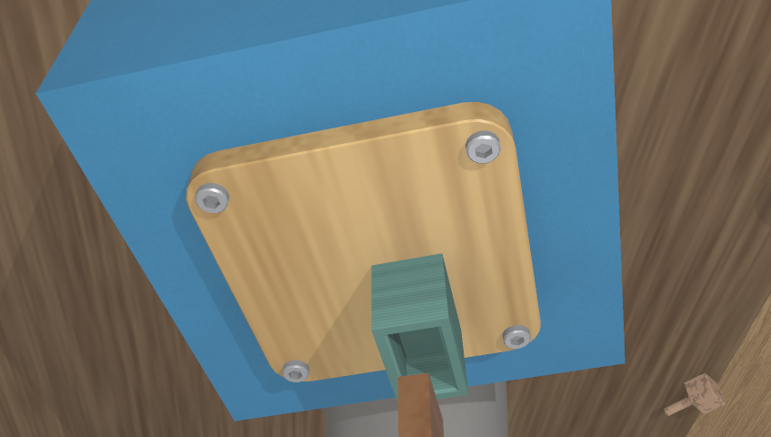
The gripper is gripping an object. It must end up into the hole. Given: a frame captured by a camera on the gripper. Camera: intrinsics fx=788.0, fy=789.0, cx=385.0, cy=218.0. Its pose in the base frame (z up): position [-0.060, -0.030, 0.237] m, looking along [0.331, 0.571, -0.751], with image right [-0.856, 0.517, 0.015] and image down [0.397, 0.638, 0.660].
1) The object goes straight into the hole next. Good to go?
Yes. It's lined up and straight, so guide it straight in.
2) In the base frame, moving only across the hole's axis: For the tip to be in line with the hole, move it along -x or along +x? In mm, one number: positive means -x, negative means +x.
1.1
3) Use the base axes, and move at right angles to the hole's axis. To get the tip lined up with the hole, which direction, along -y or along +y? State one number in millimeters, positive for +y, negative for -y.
-0.8
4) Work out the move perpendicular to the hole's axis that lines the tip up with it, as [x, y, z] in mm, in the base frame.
[-1.1, -0.8, 0.0]
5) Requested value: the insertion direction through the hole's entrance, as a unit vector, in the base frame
[0.00, 0.00, -1.00]
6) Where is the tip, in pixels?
(421, 398)
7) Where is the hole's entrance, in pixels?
(422, 364)
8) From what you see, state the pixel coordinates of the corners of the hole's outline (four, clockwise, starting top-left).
(387, 337), (437, 328), (454, 389), (407, 396)
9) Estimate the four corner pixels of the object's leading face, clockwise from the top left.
(397, 376), (428, 372), (442, 418), (414, 422)
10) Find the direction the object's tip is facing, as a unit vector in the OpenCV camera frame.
[0.00, -0.67, 0.74]
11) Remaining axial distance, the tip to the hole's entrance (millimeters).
6.8 mm
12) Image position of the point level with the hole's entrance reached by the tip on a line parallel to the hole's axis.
(419, 368)
